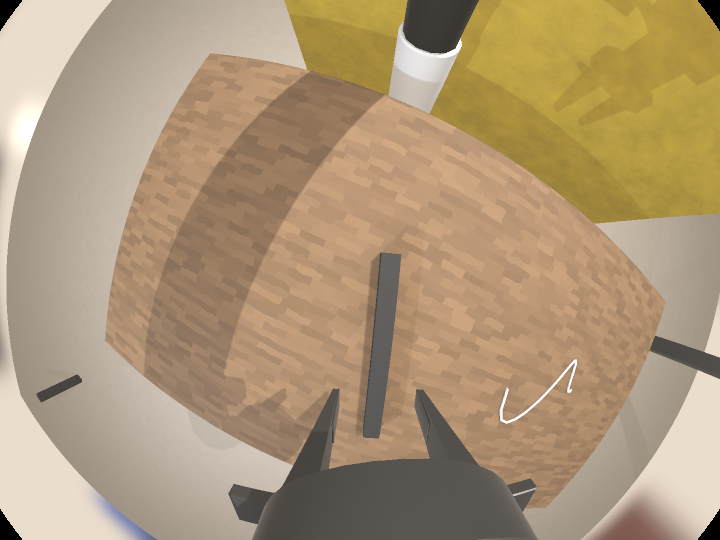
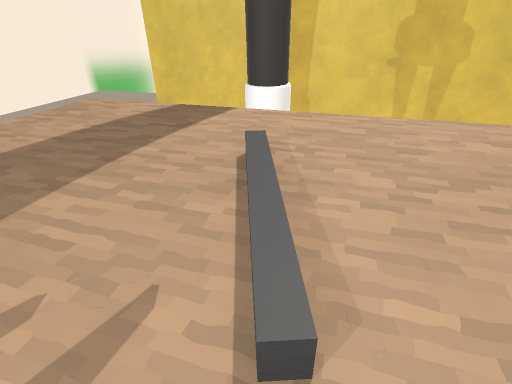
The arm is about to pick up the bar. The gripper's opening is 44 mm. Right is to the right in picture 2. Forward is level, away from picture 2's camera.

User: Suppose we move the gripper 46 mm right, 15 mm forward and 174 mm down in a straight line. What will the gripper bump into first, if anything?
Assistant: The bar
